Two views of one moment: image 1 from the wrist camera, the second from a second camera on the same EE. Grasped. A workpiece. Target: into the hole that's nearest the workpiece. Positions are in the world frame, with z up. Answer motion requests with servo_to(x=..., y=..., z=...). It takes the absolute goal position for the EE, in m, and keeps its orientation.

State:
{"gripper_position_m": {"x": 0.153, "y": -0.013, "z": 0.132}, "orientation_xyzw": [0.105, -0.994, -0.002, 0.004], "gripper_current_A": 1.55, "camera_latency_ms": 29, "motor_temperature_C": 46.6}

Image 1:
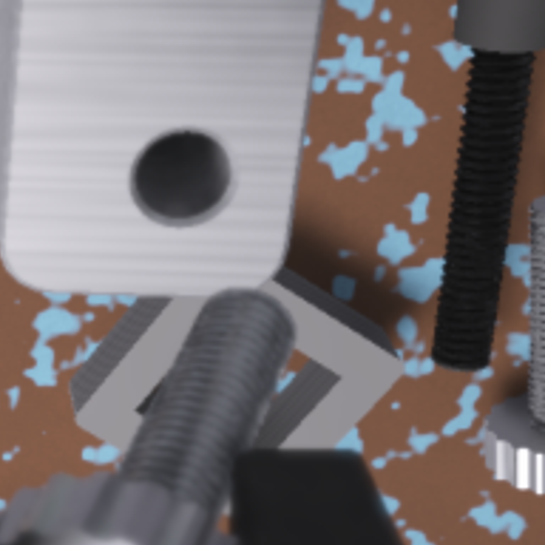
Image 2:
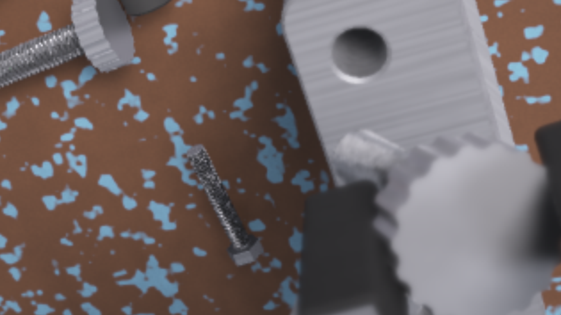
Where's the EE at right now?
{"x": 0.153, "y": -0.013, "z": 0.132}
